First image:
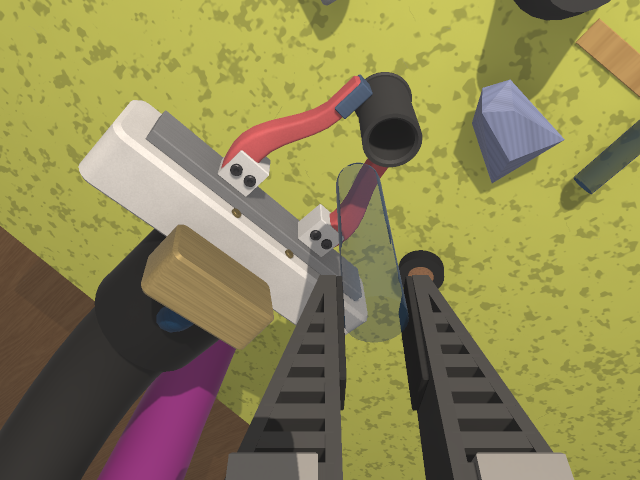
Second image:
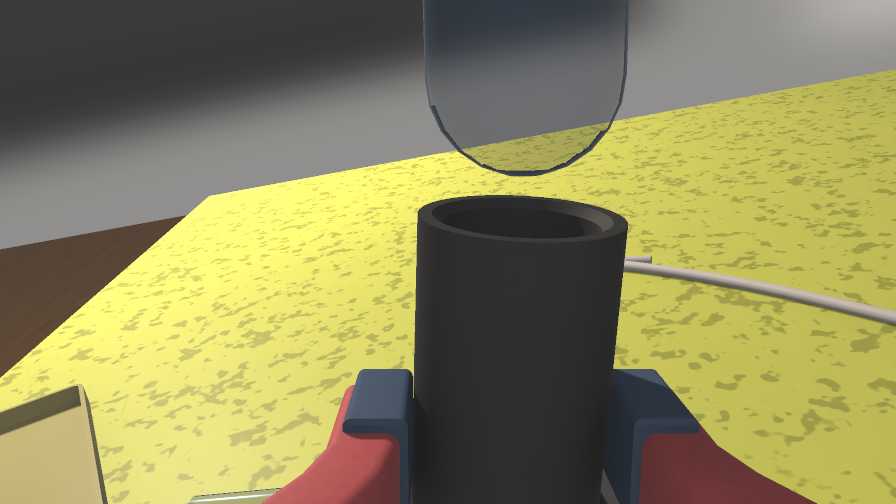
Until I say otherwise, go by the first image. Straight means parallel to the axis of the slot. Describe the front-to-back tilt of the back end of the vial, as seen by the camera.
Leaning toward the camera
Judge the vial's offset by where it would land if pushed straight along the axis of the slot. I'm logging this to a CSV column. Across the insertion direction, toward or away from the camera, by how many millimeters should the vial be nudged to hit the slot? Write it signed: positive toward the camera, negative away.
7
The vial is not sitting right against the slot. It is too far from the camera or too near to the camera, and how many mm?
Too far from the camera, by 7 mm.
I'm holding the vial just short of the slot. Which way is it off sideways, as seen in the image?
Left.
